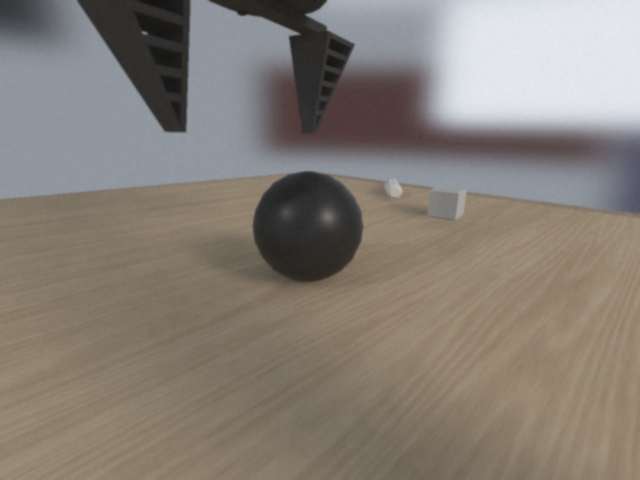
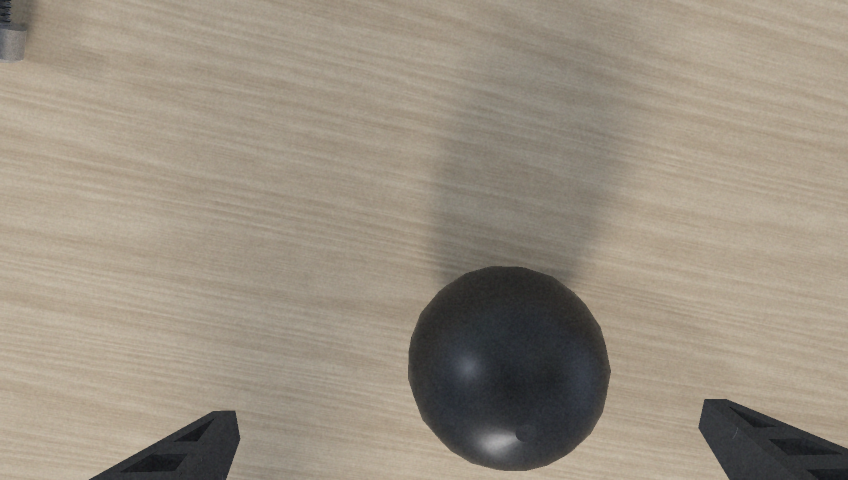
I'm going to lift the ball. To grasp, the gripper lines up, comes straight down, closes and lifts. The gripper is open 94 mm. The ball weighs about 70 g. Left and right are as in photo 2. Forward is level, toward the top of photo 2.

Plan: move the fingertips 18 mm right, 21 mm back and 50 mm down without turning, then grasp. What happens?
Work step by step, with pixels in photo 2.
Open fingertips: (360, 367) and (660, 360)
Their height above the table: 30 mm
Way in: clear.
The fingers overlap it by 31 mm from their tips.
Width at the pads: 60 mm
Once gripped, the pads press on it head-on.
Weight: about 70 g
Center of mass: (505, 363), 0 mm horizontally from the middle of where it's gripped
The pads can hold that.
Answer: It's held firmly, and lifts cleanly.
